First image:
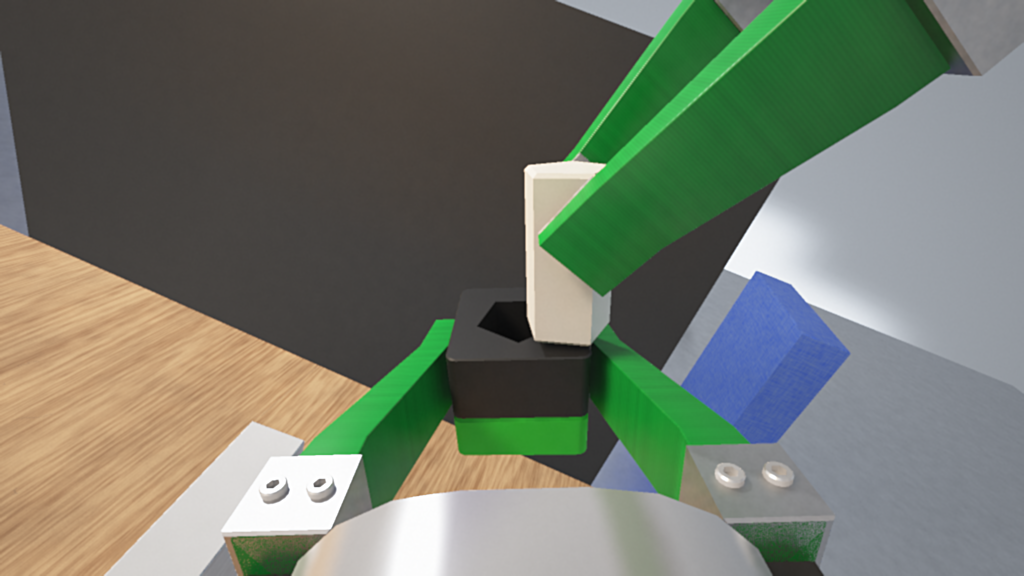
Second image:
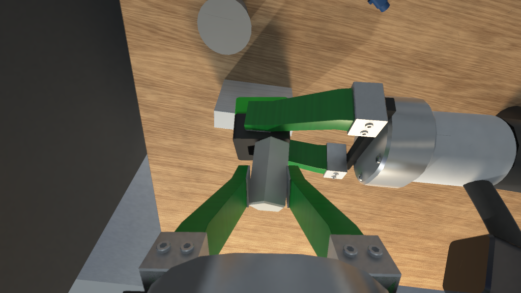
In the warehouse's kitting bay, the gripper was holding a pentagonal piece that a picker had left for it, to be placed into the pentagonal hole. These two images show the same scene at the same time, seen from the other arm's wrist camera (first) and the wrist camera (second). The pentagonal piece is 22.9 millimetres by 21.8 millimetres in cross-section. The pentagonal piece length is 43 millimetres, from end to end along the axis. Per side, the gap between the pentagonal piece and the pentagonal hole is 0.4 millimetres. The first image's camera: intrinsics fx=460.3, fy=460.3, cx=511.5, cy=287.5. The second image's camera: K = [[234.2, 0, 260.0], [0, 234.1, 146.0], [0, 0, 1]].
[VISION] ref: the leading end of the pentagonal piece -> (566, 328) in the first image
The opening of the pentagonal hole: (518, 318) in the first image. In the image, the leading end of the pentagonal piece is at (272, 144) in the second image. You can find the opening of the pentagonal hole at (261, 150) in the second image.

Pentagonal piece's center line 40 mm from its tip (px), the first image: (568, 180)
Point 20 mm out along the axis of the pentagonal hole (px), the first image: (516, 255)
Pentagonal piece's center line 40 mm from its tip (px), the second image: (267, 202)
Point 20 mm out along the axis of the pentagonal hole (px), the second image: (261, 176)
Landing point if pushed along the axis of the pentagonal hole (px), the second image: (272, 142)
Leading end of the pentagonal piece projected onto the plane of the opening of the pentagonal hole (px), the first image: (566, 332)
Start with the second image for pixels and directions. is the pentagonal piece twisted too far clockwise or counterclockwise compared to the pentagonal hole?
counterclockwise
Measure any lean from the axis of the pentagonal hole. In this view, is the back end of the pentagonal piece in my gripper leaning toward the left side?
Yes
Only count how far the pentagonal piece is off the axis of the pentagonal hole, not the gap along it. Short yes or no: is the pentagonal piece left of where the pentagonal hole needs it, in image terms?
No
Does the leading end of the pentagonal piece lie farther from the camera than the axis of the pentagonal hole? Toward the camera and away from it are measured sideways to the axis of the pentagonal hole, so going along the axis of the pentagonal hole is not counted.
No
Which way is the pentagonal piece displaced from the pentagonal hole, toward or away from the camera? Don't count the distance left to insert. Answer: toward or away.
toward
